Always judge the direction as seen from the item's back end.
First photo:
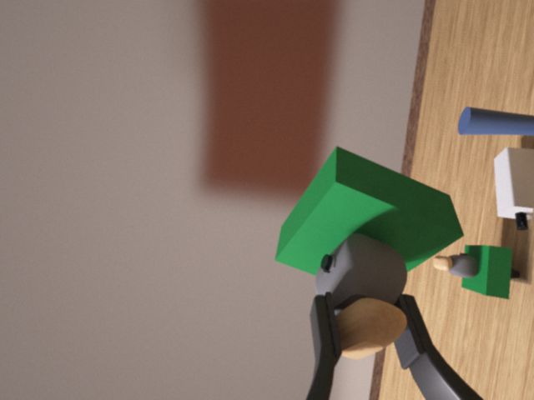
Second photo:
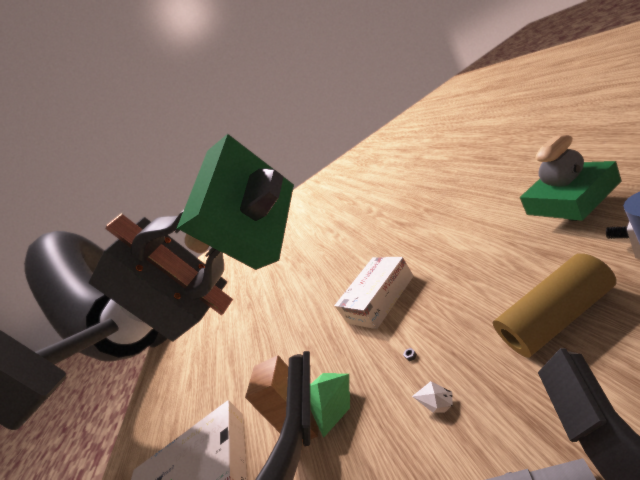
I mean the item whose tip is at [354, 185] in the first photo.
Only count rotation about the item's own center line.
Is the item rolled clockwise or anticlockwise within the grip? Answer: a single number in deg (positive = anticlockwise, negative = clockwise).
-20
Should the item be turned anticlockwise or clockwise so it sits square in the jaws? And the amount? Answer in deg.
anticlockwise, 20 degrees
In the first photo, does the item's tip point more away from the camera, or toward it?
away
